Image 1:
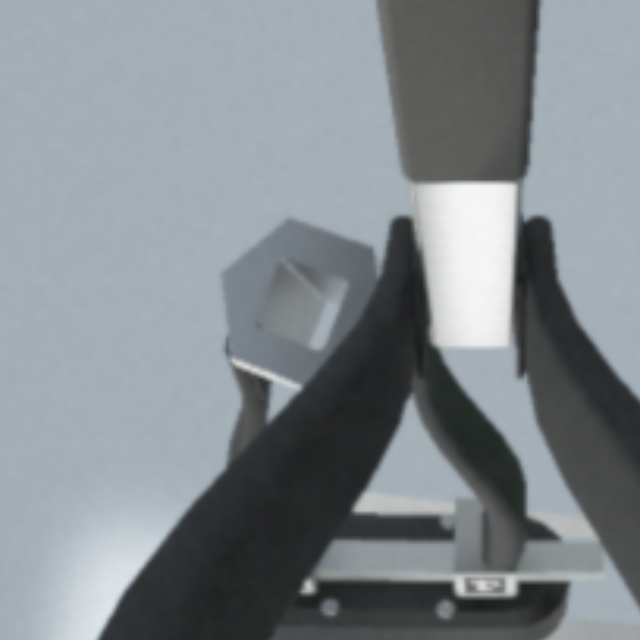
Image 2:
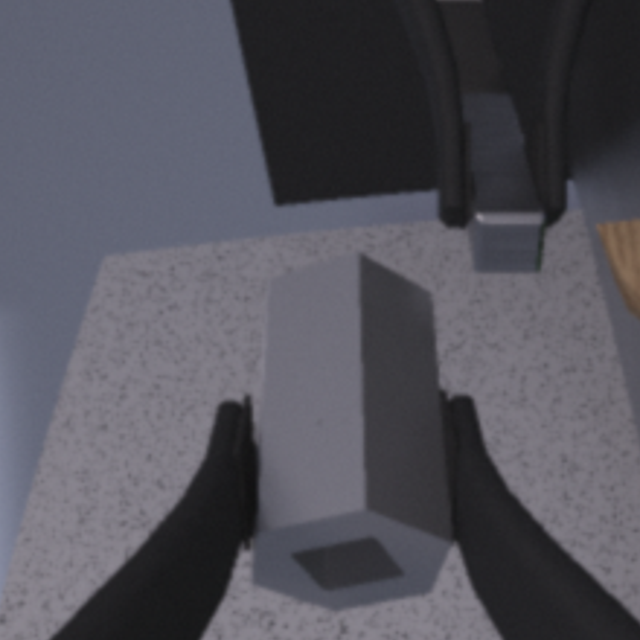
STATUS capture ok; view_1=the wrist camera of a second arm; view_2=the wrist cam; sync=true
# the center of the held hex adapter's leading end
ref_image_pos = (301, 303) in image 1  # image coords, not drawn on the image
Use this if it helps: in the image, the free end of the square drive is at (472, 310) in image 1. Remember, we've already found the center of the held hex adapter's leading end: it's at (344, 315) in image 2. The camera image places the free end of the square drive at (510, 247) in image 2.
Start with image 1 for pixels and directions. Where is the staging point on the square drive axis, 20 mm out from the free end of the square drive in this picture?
(474, 350)
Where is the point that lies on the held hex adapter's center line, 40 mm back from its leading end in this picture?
(337, 334)
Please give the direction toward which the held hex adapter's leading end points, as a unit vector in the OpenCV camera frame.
[-0.02, -0.18, -0.98]
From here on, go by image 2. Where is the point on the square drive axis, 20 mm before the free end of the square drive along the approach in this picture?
(524, 312)
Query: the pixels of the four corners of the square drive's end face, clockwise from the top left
(482, 222), (541, 222), (536, 272), (479, 272)
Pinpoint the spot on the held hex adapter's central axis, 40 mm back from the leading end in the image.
(347, 515)
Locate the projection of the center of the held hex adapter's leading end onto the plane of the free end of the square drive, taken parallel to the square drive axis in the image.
(345, 275)
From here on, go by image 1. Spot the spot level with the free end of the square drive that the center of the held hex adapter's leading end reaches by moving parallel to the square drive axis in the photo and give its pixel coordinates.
(289, 276)
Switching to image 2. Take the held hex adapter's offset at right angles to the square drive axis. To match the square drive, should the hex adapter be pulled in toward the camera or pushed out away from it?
Pulled in
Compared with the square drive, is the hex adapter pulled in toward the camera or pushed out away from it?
Pushed out
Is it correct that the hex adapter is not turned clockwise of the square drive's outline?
Yes
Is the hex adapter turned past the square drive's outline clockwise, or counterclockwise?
counterclockwise
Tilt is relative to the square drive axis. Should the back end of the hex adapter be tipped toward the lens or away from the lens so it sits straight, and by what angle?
Toward the lens, 12°
